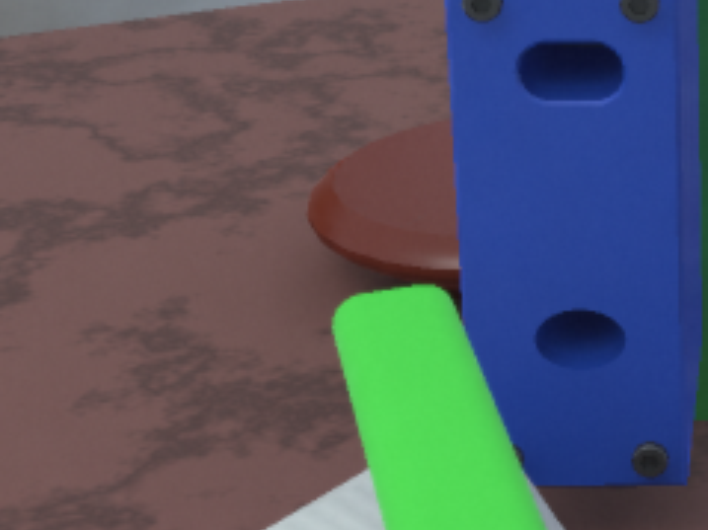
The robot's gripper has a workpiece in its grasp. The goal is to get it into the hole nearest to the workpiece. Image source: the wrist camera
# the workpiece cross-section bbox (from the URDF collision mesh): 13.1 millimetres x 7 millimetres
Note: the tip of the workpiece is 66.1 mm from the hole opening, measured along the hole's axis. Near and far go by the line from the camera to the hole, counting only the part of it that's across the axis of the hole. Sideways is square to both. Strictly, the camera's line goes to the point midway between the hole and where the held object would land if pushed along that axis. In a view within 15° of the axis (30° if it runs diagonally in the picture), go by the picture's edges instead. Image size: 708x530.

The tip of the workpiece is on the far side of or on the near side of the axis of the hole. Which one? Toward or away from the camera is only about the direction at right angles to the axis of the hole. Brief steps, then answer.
Tip at (392, 315), hole at (571, 73)
Gap along the axis ≈ 66.1 mm
Pushed straight in, it lands at (485, 114)
Its miss has a component of 70.4 px to the far side
Scale that way ≈ 6.54 px/mm
Offset = 70.4 / 6.54 = 10.8 mm
Answer: Far side

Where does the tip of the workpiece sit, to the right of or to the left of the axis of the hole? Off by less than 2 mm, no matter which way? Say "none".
Left

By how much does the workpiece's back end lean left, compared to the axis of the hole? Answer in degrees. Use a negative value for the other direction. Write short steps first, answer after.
Tip at (392, 315)
30 mm back along its center line: (434, 439)
If it were straight, that would be at (329, 452)
The difference has a component of 92.2 px right
At about 10.57 px/mm, that's 92.2 / 10.57 = 8.7 mm
Its back end leans asin(8.7 / 30) = 17° that way, so its tip points left
Answer: -17

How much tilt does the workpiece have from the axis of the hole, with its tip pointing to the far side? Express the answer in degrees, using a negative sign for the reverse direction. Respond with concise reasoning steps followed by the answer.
Tip at (392, 315)
30 mm back along its center line: (434, 439)
If it were straight, that would be at (329, 452)
The difference has a component of 38.1 px to the near side
At about 9.2 px/mm, that's 38.1 / 9.2 = 4.1 mm
Its back end leans asin(4.1 / 30) = 8° that way, so its tip points to the far side
Answer: 8
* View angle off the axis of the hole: 19°
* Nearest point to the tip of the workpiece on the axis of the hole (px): (504, 261)
